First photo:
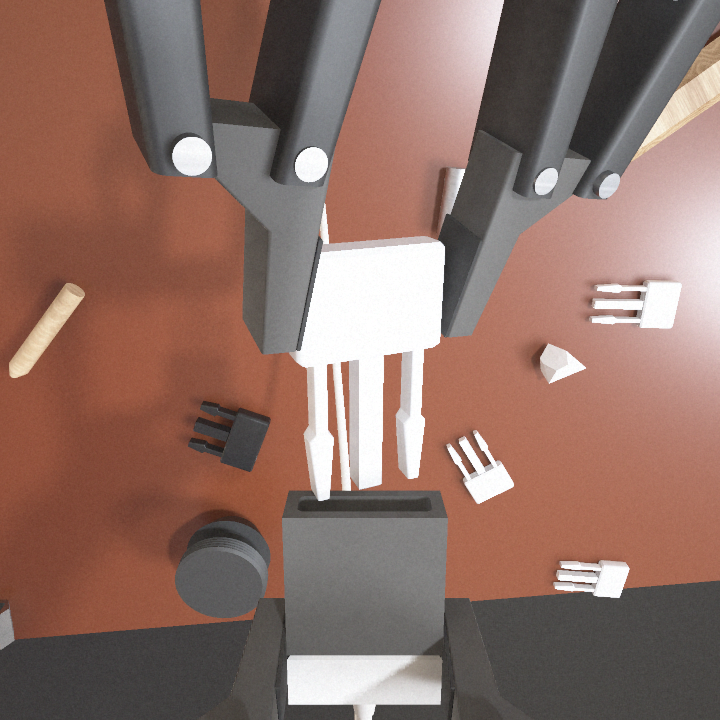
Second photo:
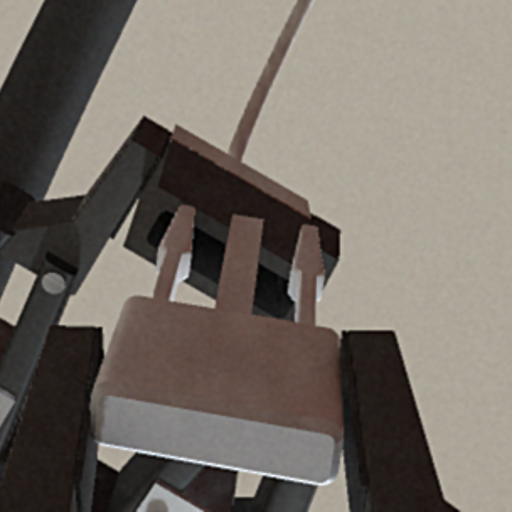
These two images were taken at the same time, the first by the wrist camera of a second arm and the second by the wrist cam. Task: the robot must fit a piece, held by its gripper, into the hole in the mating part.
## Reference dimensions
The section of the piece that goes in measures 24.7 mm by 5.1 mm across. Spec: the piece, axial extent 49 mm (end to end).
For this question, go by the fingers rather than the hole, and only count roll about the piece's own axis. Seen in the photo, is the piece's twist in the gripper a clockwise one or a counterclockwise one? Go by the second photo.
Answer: It's a clockwise twist.

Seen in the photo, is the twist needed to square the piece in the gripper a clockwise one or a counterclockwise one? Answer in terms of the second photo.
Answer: It's a counterclockwise twist.

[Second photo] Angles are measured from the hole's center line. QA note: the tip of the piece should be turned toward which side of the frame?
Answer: Left

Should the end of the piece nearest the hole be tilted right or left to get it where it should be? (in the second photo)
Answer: left

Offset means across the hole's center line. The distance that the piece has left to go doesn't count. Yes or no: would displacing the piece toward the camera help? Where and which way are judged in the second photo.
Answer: No

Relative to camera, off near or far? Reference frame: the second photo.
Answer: Near

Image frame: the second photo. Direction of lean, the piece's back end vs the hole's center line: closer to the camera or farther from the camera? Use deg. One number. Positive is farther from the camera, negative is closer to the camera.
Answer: +8

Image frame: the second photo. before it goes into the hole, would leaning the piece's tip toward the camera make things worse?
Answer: yes

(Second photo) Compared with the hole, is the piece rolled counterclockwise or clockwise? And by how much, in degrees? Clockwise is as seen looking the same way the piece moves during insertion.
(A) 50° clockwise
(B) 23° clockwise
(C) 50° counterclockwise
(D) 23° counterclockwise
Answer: D

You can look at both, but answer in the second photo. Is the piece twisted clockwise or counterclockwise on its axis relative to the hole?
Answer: Counterclockwise
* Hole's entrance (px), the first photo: (364, 503)
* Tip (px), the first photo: (365, 482)
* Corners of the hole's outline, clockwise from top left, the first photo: (299, 495), (429, 495), (432, 511), (296, 511)
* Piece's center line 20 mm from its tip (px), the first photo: (365, 395)
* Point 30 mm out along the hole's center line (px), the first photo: (365, 354)
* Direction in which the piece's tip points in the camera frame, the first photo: [0.00, 0.92, 0.38]
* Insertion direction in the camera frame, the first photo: [0.00, 0.97, 0.24]
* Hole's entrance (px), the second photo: (223, 264)
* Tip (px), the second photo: (246, 230)
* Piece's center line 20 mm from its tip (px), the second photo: (235, 297)
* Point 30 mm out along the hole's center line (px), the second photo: (217, 352)
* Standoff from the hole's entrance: 1.1 mm
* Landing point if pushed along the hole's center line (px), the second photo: (246, 227)
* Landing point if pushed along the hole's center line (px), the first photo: (365, 487)

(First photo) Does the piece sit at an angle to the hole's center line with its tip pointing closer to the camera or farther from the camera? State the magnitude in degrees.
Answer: 9° farther

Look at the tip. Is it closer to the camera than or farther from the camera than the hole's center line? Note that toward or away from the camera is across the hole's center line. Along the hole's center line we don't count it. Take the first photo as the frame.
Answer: Farther

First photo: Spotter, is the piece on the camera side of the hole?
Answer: No
